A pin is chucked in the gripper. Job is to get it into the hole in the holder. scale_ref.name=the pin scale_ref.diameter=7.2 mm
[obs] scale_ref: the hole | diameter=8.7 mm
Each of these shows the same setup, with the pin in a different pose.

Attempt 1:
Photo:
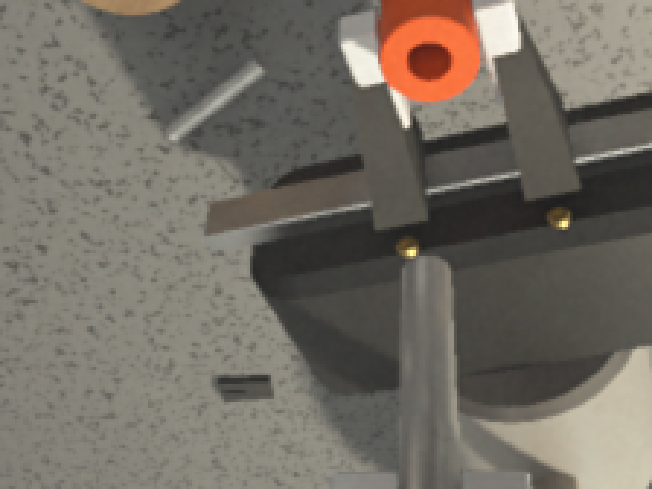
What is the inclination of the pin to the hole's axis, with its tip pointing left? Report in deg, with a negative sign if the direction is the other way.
0
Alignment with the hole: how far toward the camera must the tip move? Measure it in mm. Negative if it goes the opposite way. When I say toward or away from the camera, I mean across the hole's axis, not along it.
1.2
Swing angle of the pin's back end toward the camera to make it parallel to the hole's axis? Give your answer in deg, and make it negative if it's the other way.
0
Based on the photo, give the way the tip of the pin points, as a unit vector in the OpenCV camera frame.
[0.01, -0.66, 0.75]

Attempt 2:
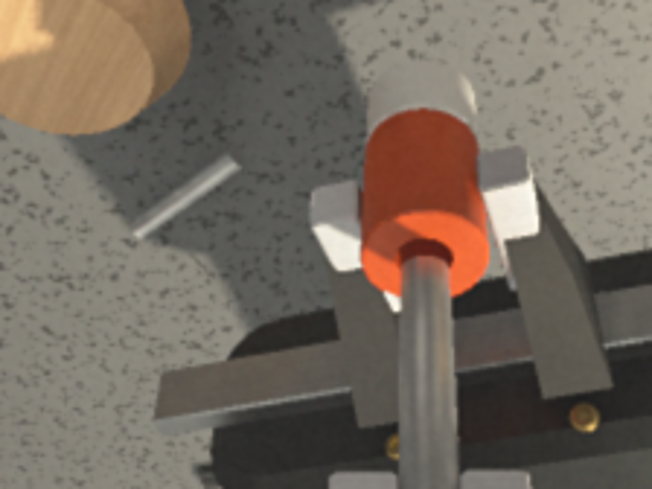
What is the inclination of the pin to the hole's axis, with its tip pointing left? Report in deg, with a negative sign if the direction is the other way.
0
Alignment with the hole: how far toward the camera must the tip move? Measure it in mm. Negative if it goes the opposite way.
0.0
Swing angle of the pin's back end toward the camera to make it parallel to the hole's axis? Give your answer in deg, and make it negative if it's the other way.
0
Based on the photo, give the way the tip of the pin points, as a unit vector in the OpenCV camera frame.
[0.00, -0.66, 0.75]

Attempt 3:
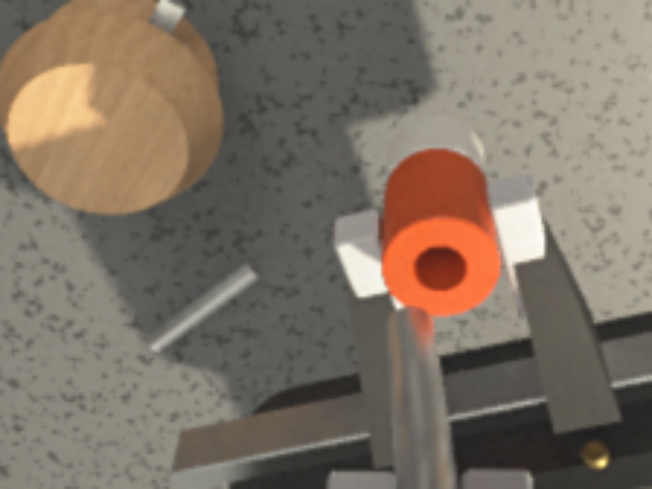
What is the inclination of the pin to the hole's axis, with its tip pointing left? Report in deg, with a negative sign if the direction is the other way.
4
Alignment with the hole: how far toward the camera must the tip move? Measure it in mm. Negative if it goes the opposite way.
3.1
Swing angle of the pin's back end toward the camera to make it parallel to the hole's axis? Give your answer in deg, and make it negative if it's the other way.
-4
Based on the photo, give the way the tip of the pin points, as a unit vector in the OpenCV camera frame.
[-0.05, -0.41, 0.91]

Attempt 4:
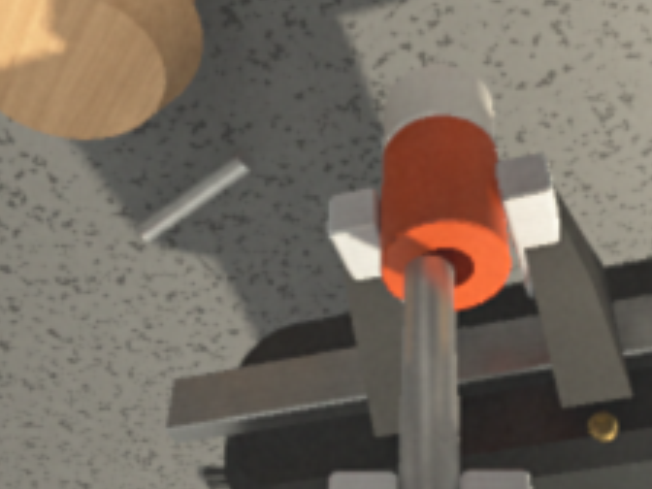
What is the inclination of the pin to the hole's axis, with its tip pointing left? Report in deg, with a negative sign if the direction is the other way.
-1
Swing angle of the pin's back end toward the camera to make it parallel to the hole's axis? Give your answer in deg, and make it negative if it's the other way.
0
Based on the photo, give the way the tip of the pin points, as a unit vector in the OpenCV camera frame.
[0.02, -0.66, 0.75]

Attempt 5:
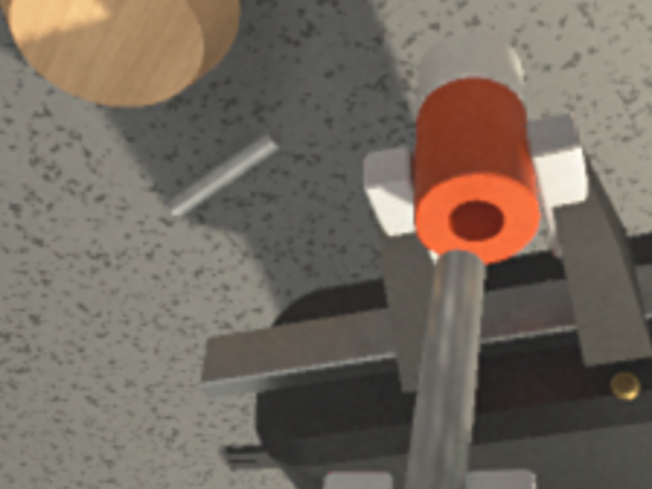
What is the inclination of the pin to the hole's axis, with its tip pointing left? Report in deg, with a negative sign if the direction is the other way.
-6
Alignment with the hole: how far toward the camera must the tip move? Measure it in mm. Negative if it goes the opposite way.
-0.3
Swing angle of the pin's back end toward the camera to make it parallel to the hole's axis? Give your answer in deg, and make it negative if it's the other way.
2
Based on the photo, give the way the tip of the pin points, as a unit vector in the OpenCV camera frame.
[0.12, -0.69, 0.71]

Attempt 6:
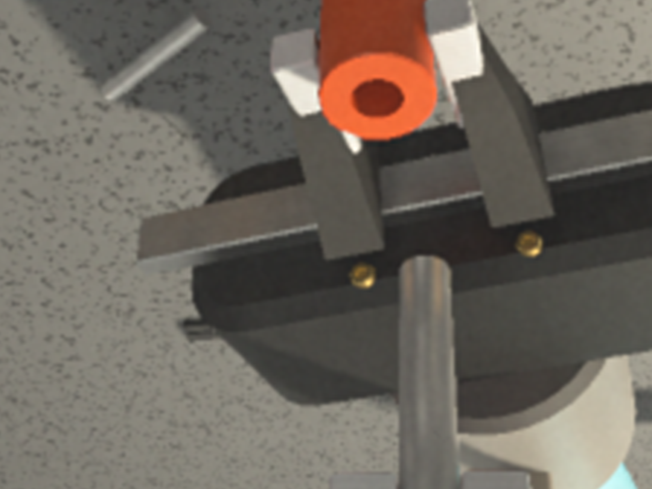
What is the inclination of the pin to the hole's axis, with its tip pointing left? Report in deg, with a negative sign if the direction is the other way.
-2
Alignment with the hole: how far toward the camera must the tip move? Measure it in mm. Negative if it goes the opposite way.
6.4
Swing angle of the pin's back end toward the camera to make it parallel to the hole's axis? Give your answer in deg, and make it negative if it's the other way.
-8
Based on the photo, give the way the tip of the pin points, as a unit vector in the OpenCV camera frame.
[0.00, -0.66, 0.75]

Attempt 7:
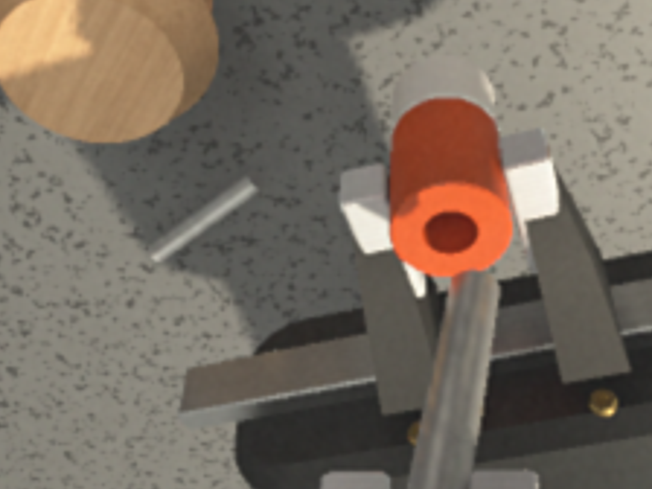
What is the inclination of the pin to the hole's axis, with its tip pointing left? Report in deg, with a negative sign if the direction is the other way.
-10
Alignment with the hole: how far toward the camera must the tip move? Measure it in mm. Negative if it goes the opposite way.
2.1
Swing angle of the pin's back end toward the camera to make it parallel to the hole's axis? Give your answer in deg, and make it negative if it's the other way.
-1
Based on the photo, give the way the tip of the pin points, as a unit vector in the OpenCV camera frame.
[0.18, -0.59, 0.78]

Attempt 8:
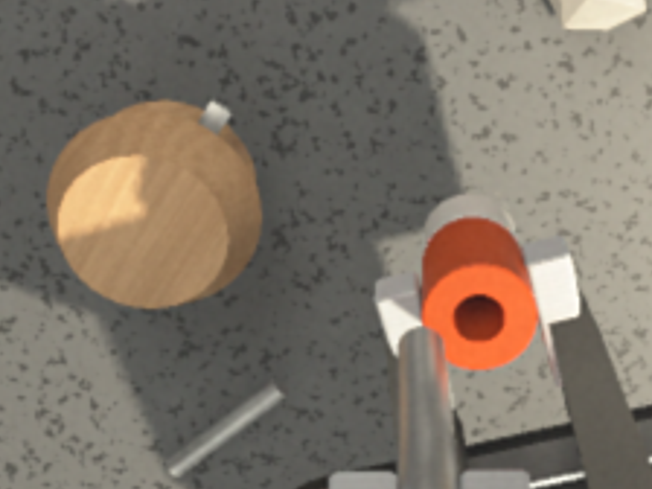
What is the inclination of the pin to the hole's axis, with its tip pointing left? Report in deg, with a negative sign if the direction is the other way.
2
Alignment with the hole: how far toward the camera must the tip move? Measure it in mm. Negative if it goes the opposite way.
-0.8
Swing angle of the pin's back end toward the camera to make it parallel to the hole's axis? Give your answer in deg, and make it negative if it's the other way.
1
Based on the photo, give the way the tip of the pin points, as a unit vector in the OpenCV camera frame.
[-0.01, -0.31, 0.95]
